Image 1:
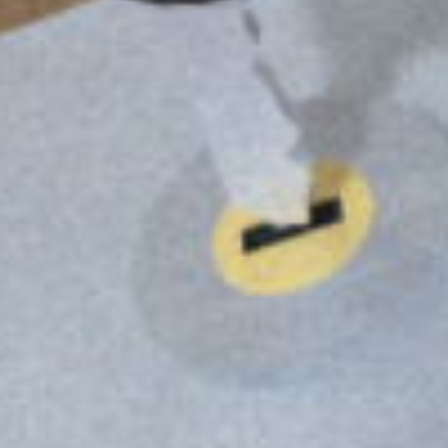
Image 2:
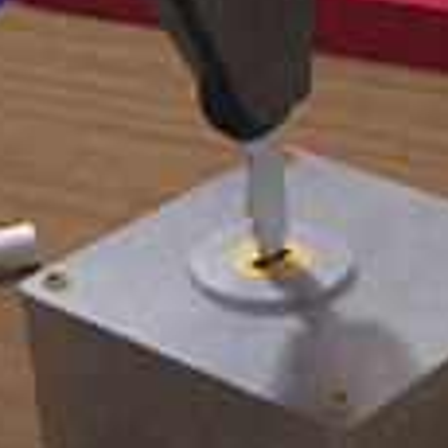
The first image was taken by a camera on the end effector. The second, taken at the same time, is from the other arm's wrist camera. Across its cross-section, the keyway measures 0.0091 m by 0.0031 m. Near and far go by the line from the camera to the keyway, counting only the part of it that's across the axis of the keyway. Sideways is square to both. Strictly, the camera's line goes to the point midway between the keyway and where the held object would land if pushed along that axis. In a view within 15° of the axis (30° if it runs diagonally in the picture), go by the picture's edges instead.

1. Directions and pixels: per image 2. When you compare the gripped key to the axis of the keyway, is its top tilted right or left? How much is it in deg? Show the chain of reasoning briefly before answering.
Leading end at (268, 253)
20 mm back along its center line: (258, 157)
If it were straight, that would be at (264, 151)
The difference has a component of 5.5 px left
At about 5.75 px/mm, that's 5.5 / 5.75 = 1.0 mm
Its top leans asin(1.0 / 20) = 3° that way, so its leading end points right
Answer: 3° left
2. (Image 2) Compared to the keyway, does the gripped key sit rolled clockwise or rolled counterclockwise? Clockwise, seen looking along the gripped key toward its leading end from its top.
clockwise
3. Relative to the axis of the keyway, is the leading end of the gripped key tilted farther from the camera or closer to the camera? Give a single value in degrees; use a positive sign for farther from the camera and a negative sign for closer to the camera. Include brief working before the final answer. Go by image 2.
Leading end at (268, 253)
20 mm back along its center line: (258, 157)
If it were straight, that would be at (264, 151)
The difference has a component of 5.3 px closer to the camera
At about 2.49 px/mm, that's 5.3 / 2.49 = 2.1 mm
Its top leans asin(2.1 / 20) = 6° that way, so its leading end points farther from the camera
Answer: 6
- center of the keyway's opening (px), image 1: (292, 225)
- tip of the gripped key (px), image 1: (294, 213)
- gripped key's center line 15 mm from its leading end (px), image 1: (242, 82)
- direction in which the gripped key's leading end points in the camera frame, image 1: [0.20, 0.79, 0.57]
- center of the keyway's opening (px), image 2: (270, 258)
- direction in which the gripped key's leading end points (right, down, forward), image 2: [0.05, 0.72, 0.70]
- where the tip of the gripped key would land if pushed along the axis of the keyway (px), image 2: (268, 259)
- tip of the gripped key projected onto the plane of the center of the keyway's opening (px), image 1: (300, 222)
